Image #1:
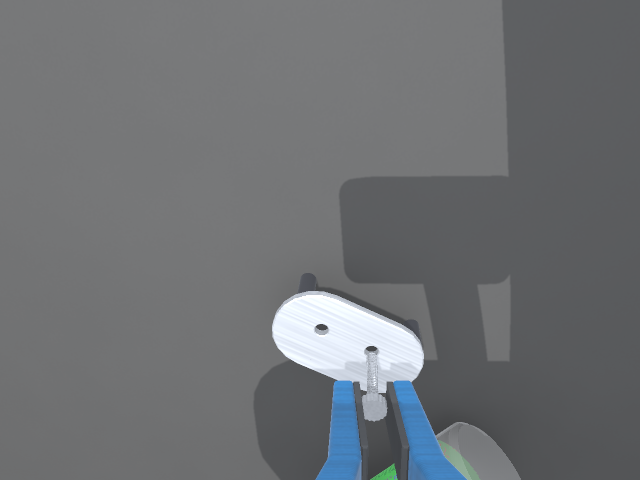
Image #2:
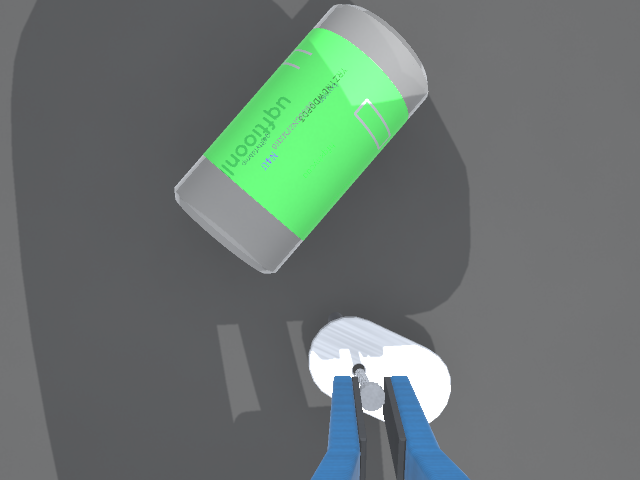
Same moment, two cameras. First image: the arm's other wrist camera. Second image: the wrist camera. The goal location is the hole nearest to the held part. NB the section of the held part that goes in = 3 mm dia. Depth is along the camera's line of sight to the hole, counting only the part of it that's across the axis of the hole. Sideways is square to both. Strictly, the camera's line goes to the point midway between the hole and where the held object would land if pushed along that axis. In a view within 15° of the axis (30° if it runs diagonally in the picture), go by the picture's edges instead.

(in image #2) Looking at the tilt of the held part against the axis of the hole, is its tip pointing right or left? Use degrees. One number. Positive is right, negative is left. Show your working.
Tip at [359, 373]
20 mm back along its center line: [371, 396]
If it were straight, that would be at [371, 396]
The difference has a component of 0.3 px left
At about 3.84 px/mm, that's 0.3 / 3.84 = 0.1 mm
Its tail end leans asin(0.1 / 20) = 0° that way
Final answer: 0

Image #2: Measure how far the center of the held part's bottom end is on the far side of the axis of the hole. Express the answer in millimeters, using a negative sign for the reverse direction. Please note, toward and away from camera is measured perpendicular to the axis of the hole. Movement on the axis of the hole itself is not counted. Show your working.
Image #2: tip at [359, 373], hole at [358, 370]
Image #1: tip at [371, 356], hole at [371, 351]
Let g be the gap along the axis, d the offset away from image #2's camera, and s the offset to the right in image #2
s ≈ -0.1 mm
In image #2 it looks 0.8 mm out along the axis: 0.32 g + 0.95 d = 0.8
In image #1 it looks 1.2 mm out along the axis: 0.64 g - 0.71 d + 0.3 s = 1.2
Solving: g = 2.1 mm, d = 0.1 mm
Final answer: 0.1

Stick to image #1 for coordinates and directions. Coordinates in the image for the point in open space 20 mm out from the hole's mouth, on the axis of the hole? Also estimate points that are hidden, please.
[372, 403]

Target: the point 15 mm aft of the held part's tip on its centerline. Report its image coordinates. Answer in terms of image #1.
[372, 394]

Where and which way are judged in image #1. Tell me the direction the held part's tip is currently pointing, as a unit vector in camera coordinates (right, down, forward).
[0.07, -0.46, 0.89]

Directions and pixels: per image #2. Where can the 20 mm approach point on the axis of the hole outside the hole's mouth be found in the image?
[370, 393]

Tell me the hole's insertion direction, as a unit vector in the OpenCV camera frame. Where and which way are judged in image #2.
[-0.07, -0.04, 1.00]

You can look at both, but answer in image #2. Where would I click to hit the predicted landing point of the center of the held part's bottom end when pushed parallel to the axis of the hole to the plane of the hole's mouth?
[358, 371]

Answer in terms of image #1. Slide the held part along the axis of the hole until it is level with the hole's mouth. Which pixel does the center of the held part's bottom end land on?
[371, 351]

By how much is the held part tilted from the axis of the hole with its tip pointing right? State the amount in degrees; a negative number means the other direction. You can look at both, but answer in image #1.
0
